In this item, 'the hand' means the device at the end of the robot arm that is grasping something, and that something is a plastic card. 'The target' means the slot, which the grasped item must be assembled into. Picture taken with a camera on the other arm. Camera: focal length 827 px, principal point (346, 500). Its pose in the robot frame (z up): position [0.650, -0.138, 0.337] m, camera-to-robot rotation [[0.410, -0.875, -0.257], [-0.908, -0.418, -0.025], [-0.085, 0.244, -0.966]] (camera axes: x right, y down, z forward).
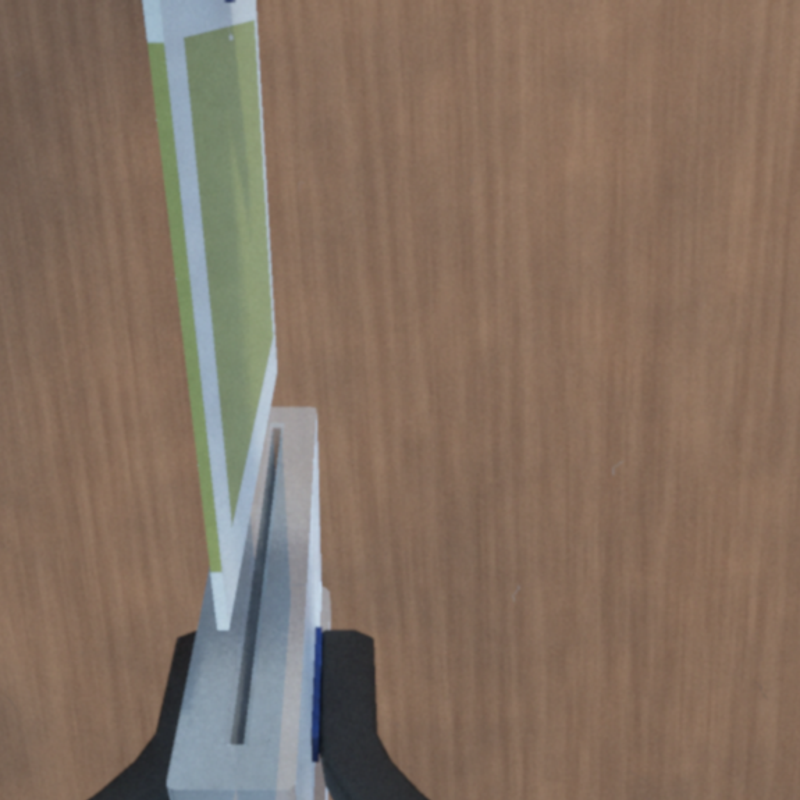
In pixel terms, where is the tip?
(255, 468)
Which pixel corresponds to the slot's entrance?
(261, 547)
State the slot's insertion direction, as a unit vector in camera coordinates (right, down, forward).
[0.00, 0.80, 0.60]
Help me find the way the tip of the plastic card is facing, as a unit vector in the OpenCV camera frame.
[0.01, 0.85, 0.52]
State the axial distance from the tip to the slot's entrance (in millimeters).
11.2 mm
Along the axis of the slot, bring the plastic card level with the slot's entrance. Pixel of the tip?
(261, 547)
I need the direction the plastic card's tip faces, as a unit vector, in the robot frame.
[-0.88, -0.38, -0.30]
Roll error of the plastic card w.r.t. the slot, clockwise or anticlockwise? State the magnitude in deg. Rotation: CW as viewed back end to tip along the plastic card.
0 degrees
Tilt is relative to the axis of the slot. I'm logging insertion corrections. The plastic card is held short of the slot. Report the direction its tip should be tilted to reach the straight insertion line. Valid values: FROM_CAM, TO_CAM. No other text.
FROM_CAM
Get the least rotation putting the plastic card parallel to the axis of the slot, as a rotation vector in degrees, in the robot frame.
[2, -5, -1]
